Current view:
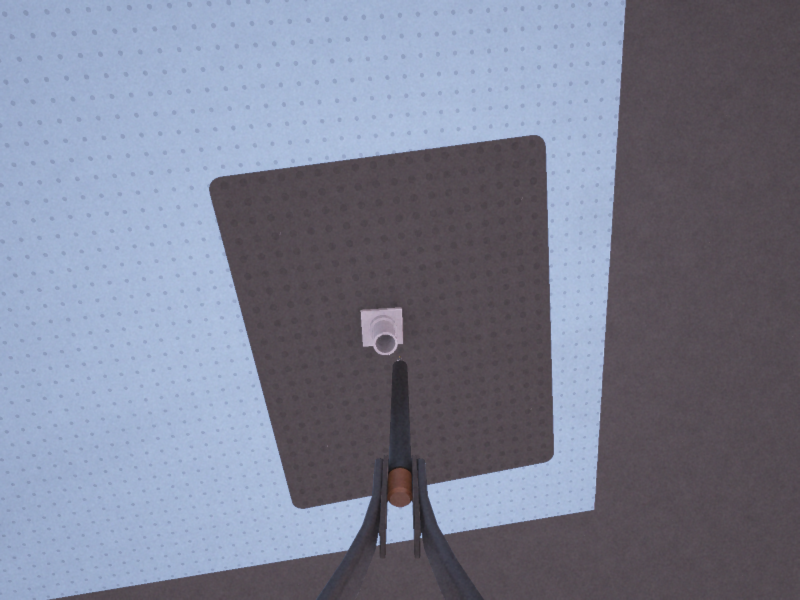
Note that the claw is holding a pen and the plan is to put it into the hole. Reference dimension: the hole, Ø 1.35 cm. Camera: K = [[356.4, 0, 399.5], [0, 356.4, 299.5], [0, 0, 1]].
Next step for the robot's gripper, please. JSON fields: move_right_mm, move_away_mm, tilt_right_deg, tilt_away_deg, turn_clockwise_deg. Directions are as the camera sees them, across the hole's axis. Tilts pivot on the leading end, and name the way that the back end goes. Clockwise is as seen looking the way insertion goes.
{"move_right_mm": -7.6, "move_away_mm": -3.4, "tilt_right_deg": 6, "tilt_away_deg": -3, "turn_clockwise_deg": 0}
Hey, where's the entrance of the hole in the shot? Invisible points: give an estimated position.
[385, 343]
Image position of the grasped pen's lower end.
[399, 356]
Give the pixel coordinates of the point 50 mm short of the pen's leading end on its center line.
[399, 402]
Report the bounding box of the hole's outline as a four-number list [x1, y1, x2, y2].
[375, 334, 395, 352]
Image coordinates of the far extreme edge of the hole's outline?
[387, 352]
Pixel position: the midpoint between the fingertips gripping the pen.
[400, 466]
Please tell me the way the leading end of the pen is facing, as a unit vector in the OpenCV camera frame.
[0.00, -0.31, 0.95]
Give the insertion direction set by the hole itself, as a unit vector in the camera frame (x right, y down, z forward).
[-0.10, -0.25, 0.96]
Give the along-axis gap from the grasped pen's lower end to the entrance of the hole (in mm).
18.2 mm
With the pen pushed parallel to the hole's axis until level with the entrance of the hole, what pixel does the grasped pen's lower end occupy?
[397, 346]
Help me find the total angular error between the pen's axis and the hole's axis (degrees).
7 degrees
